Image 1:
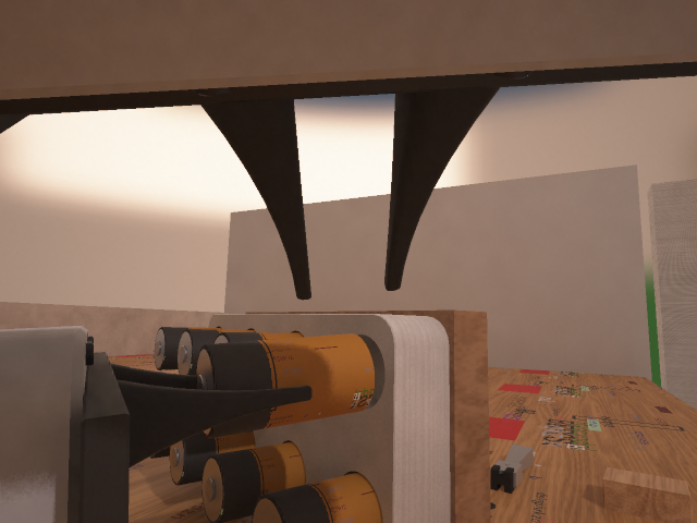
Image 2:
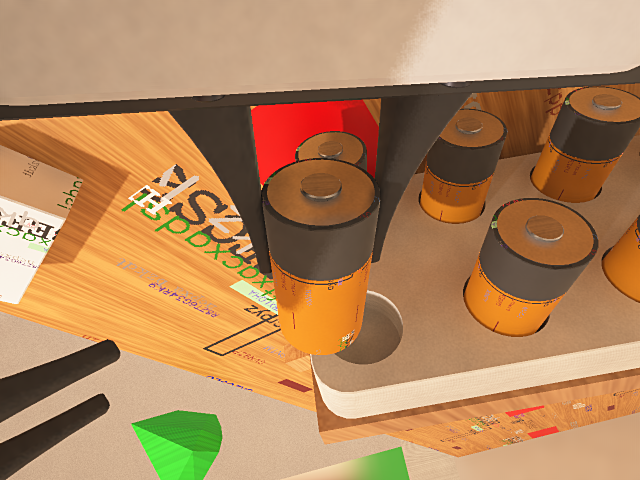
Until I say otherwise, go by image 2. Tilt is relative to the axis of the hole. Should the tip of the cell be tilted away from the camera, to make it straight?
Yes

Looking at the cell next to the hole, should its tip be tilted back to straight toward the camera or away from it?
Its tip should be tilted back away from the camera.

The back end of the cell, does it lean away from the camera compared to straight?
Yes

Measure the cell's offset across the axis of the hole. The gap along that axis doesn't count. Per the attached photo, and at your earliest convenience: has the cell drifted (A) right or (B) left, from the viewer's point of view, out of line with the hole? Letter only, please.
B

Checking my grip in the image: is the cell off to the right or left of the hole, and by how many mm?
Left, 13.2 mm

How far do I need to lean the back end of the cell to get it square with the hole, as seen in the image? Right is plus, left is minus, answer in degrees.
-6°

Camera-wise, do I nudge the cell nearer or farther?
farther

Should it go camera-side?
No.

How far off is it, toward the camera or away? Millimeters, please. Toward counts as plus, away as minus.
+2.6 mm
